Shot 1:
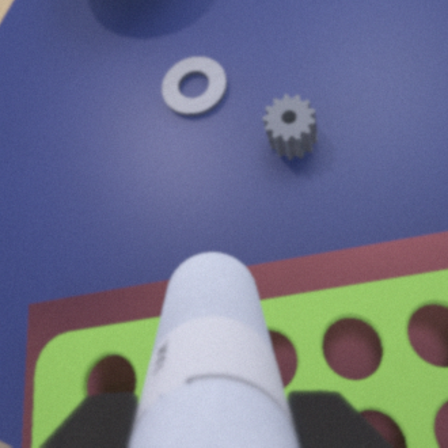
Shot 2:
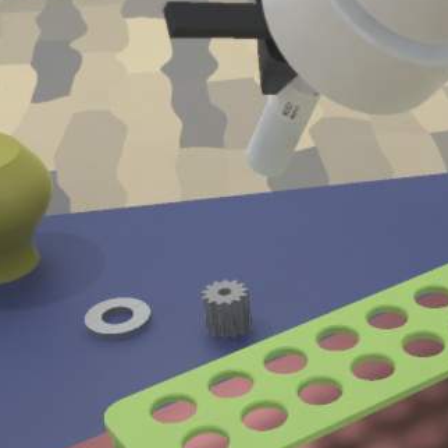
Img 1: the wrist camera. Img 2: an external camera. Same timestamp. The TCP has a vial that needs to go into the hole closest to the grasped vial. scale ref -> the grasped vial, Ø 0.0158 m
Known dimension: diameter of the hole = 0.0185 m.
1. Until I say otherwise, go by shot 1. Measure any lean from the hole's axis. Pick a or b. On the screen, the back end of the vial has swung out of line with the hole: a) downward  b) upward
a
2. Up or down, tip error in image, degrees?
Up 29°
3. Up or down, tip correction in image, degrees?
Down 29°
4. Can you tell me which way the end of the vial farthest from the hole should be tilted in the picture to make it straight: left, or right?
Left
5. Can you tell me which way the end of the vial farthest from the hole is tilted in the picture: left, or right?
Right
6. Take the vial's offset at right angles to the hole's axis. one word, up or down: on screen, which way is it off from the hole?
up
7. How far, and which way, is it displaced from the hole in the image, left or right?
1 mm right
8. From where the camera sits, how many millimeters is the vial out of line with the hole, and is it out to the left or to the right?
1 mm, to the right
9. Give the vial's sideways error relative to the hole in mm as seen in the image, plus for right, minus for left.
+1 mm
